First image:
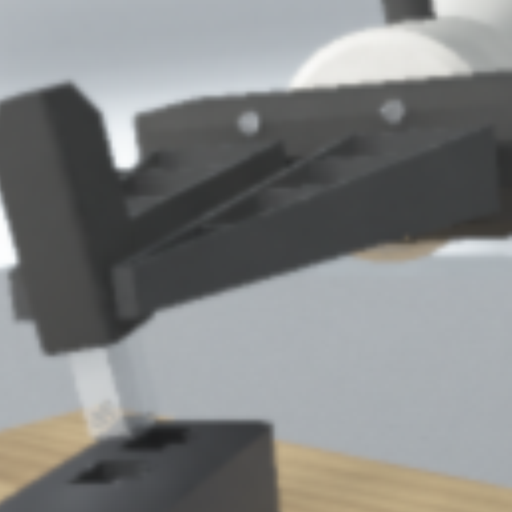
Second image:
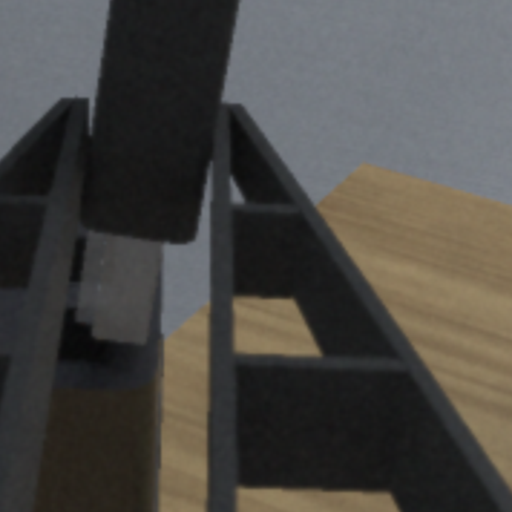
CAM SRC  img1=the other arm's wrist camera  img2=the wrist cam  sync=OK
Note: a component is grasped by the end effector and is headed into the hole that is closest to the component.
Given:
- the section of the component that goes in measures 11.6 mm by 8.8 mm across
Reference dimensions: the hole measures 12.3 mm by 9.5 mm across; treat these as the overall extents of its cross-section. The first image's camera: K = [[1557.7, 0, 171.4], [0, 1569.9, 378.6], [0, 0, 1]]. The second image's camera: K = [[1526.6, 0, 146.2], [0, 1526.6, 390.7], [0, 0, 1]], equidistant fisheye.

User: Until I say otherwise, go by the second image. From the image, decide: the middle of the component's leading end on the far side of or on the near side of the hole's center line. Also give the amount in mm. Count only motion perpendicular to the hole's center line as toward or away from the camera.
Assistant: Near side, 0.2 mm
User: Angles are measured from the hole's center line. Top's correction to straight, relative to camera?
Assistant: 4° toward the camera.
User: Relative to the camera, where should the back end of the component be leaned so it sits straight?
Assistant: Toward the camera
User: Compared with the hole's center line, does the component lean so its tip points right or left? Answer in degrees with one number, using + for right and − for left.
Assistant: -8
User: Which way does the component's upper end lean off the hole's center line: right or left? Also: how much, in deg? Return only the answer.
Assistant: Right, 8°
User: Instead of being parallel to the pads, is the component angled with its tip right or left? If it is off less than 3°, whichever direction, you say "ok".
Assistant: Left
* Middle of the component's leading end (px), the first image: (124, 425)
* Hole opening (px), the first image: (155, 439)
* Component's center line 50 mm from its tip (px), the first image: (41, 118)
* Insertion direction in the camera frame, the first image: [0.10, 0.97, 0.21]
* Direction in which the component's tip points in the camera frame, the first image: [0.25, 0.94, 0.22]
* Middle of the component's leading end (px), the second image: (120, 320)
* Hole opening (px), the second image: (79, 334)
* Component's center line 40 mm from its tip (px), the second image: (171, 10)
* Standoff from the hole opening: 2.2 mm
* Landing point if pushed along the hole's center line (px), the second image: (120, 335)
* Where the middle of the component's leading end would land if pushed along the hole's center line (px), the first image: (126, 439)
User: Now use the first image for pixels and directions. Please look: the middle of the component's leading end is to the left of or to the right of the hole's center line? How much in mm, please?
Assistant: Left, 4.7 mm
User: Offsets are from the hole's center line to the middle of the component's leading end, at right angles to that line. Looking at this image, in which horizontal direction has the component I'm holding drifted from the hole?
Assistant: To the left.
